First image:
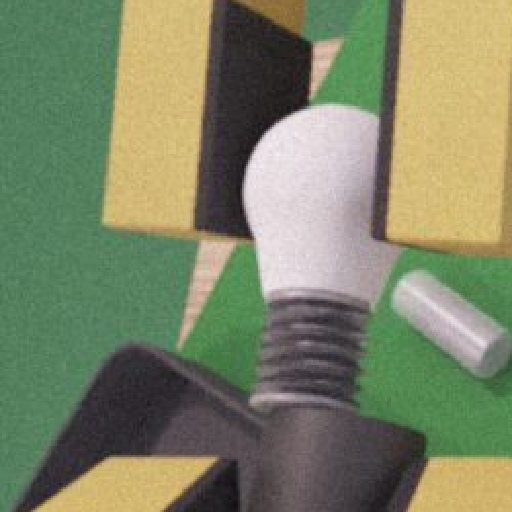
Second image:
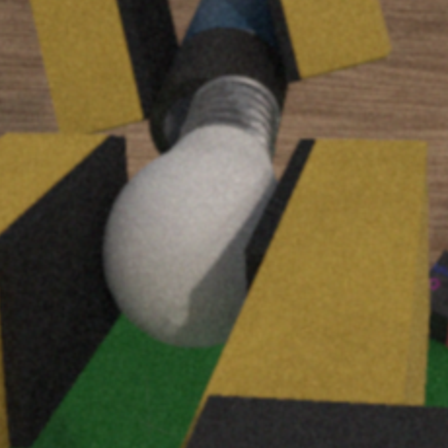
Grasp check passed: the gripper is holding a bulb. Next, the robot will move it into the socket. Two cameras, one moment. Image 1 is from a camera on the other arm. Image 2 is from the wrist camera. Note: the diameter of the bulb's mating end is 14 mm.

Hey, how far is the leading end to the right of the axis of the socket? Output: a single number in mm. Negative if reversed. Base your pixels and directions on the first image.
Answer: -5.7

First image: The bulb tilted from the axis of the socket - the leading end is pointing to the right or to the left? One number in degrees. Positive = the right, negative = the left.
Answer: 4

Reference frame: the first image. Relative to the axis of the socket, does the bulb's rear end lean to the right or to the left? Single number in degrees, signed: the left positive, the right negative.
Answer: 4

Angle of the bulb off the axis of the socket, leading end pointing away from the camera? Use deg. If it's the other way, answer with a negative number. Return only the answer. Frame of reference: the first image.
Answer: 1

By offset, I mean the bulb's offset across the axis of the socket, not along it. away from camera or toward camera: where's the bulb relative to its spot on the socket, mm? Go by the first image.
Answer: toward camera, 1.6 mm

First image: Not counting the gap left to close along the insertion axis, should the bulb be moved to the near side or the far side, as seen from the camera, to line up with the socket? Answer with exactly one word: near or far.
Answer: far

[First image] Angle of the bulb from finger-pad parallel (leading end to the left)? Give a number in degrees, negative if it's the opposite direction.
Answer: -5
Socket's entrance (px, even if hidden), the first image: (348, 426)
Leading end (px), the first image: (304, 412)
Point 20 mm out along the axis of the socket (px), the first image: (377, 277)
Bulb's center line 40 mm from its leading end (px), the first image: (345, 121)
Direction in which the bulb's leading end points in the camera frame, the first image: [-0.08, 0.94, -0.33]
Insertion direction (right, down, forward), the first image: [-0.14, 0.92, -0.36]
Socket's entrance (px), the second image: (212, 132)
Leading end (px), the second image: (235, 112)
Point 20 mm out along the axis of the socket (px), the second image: (182, 223)
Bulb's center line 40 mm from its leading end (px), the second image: (184, 310)
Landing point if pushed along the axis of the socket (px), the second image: (236, 110)
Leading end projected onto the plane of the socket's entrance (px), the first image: (303, 417)

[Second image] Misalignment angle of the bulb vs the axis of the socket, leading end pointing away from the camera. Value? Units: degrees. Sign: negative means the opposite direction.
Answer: 4

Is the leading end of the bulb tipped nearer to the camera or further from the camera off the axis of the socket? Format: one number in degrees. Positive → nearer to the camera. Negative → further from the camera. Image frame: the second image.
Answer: -4
